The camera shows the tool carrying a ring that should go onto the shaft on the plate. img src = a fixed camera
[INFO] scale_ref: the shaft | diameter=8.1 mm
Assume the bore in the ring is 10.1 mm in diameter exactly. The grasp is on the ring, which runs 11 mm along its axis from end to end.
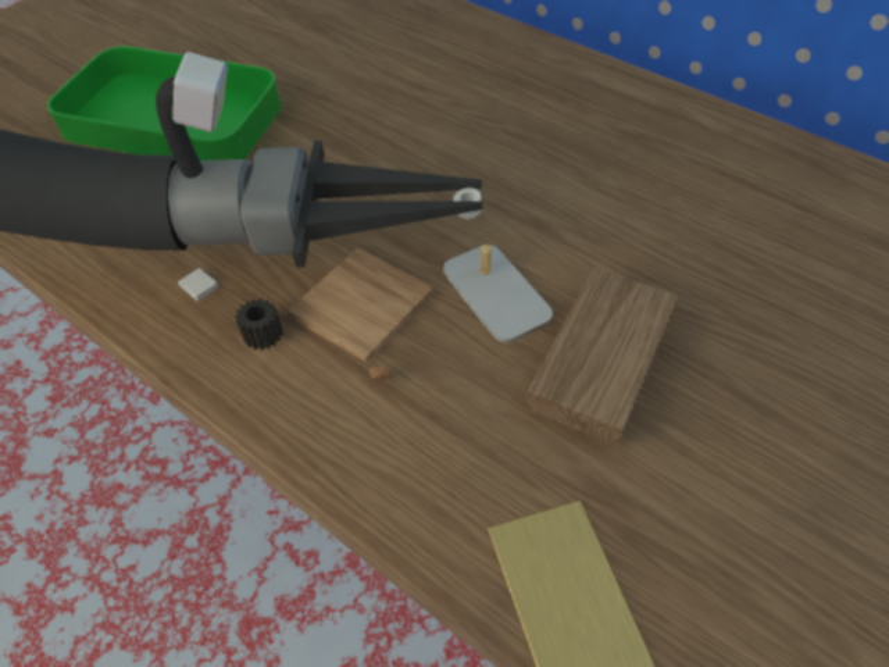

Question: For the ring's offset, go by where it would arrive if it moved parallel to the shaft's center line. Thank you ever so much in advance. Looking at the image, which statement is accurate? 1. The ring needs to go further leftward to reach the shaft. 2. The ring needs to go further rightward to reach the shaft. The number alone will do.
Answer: 2

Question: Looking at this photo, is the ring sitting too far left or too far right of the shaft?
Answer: It's sitting too far left.

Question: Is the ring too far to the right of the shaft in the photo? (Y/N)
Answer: N

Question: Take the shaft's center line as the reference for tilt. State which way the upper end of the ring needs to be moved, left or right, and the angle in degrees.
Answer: Right, 10 degrees

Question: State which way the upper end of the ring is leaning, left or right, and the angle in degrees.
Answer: Left, 10 degrees

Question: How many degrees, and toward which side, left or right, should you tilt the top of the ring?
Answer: 10 degrees, right

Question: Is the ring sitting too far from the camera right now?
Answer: No
